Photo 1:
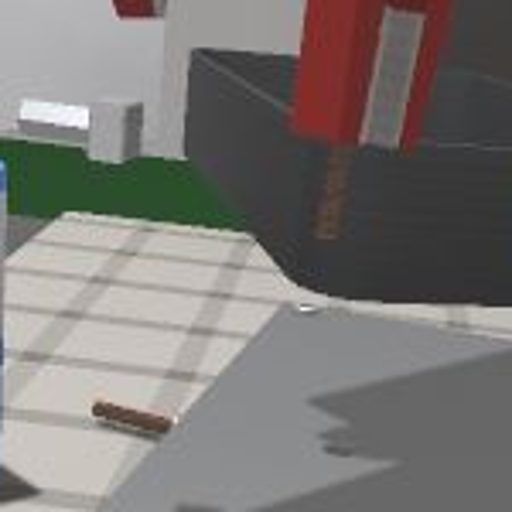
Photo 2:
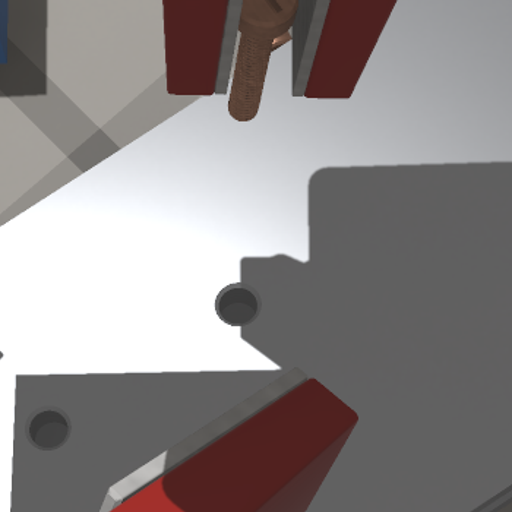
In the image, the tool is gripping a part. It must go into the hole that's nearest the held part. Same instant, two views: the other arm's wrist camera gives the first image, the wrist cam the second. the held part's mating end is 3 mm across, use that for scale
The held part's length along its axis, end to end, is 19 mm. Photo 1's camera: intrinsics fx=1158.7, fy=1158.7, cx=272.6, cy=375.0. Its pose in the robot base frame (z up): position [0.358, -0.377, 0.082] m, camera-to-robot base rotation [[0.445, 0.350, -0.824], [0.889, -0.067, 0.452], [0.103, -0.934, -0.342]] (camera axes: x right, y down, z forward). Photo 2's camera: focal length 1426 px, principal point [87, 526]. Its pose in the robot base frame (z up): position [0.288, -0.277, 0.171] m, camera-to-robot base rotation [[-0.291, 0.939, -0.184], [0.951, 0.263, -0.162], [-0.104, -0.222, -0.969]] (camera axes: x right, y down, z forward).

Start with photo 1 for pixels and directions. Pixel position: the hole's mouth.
[339, 449]

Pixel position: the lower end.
[325, 236]

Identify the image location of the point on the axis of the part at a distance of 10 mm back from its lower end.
[338, 165]

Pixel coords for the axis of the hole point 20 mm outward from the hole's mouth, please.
[357, 316]

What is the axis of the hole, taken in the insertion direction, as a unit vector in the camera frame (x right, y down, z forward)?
[-0.10, 0.93, 0.34]

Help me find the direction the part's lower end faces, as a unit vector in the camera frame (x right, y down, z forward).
[-0.17, 0.95, 0.27]

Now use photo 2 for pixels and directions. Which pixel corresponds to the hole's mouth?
[238, 304]

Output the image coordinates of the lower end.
[242, 108]

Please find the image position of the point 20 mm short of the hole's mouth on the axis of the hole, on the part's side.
[237, 230]

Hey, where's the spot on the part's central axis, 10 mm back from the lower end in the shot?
[254, 51]

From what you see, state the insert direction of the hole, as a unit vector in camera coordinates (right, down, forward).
[0.10, 0.22, 0.97]

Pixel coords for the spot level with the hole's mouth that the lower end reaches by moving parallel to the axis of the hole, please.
[242, 235]

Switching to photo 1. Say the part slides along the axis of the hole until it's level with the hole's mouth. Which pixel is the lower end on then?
[302, 427]

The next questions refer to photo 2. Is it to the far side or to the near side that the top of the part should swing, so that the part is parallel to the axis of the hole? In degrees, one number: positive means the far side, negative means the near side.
0

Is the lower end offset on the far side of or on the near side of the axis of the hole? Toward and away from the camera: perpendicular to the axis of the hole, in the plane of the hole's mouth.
Far side

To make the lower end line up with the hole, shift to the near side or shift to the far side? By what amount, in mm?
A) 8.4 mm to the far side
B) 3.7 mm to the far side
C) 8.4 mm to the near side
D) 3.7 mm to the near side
C

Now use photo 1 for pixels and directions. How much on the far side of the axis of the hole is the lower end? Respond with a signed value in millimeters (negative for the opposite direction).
6.1

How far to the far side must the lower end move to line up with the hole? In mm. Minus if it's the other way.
-6.1

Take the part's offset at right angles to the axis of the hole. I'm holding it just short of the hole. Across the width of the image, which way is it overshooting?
To the left.

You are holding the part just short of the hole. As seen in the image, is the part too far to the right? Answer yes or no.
No

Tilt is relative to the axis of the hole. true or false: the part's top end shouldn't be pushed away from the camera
true

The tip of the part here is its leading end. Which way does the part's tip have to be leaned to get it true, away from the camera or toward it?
Away
